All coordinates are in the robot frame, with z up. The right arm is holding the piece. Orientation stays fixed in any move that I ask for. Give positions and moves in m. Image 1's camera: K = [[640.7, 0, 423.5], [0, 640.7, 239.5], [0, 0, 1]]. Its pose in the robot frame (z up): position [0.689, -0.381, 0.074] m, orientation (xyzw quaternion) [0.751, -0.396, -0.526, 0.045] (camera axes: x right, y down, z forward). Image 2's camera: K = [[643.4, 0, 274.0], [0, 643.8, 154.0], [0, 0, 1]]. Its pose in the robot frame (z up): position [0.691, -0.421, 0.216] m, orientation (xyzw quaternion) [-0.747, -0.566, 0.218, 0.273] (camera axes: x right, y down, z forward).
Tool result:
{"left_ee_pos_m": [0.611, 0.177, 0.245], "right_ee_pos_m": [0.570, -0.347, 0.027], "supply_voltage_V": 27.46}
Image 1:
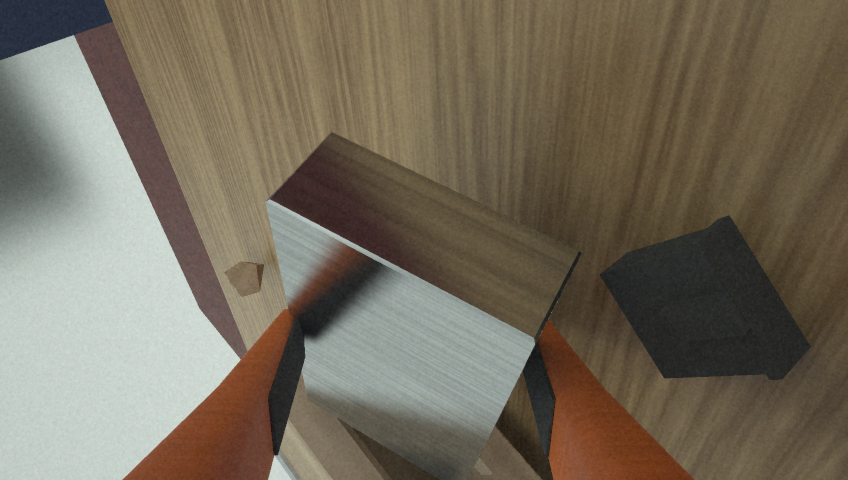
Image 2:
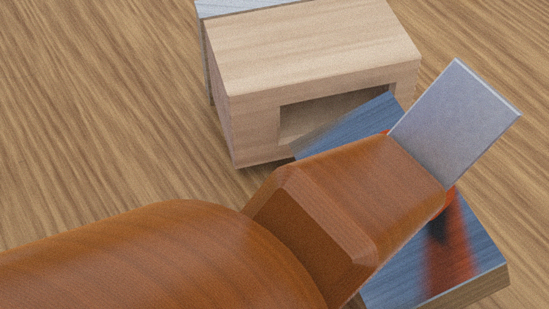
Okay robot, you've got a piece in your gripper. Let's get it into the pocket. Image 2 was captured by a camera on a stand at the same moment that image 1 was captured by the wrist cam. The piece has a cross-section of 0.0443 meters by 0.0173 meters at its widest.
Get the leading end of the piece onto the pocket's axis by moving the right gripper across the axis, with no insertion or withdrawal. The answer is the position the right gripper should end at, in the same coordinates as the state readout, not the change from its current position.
[0.570, -0.347, 0.026]

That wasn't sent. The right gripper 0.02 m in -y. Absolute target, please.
[0.570, -0.367, 0.027]
